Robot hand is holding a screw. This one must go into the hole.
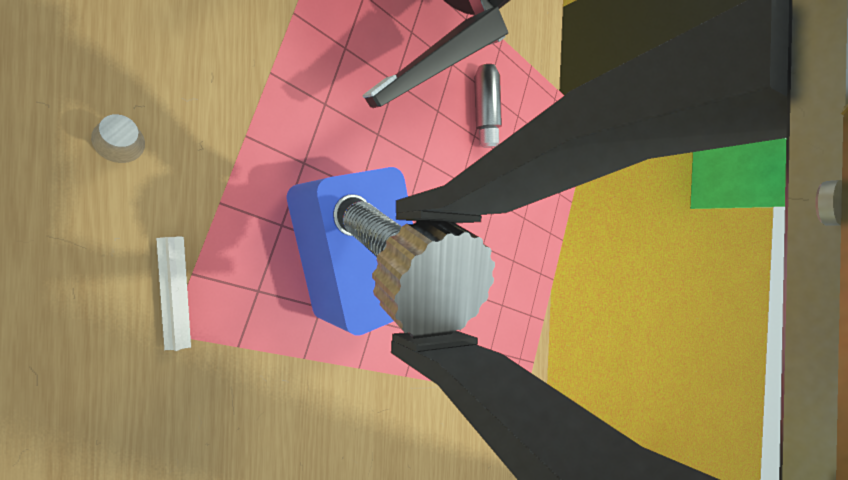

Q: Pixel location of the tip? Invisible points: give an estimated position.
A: (359, 217)
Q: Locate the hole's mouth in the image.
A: (353, 215)
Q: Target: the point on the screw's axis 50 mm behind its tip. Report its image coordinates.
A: (416, 263)
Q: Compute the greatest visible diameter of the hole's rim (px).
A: 37 px
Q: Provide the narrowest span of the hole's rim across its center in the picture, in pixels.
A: 33 px
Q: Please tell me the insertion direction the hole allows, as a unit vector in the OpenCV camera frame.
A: [-0.59, -0.03, 0.80]
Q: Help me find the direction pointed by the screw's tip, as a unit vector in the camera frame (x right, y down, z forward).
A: [-0.52, -0.36, 0.77]
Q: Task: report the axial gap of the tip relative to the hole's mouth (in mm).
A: 12.1 mm
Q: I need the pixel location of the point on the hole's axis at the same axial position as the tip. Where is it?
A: (366, 214)
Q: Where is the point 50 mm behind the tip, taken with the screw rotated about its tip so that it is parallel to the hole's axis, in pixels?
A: (426, 216)
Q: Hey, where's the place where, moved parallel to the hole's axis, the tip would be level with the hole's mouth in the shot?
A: (347, 217)
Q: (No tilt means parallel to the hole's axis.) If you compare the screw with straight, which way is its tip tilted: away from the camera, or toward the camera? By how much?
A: Away from the camera, 3 degrees
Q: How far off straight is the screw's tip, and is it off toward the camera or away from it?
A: 3°, away from the camera
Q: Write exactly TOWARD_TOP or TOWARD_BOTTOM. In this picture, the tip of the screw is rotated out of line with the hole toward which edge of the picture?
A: TOWARD_TOP
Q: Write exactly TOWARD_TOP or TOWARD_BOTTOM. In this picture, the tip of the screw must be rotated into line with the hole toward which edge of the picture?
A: TOWARD_BOTTOM
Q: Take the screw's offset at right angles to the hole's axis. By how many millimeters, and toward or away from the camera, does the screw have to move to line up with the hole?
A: 3.6 mm away from the camera.
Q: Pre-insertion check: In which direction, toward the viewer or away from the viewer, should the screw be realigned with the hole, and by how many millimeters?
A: Away from the viewer, 3.6 mm
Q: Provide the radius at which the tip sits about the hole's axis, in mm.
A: 3.8 mm
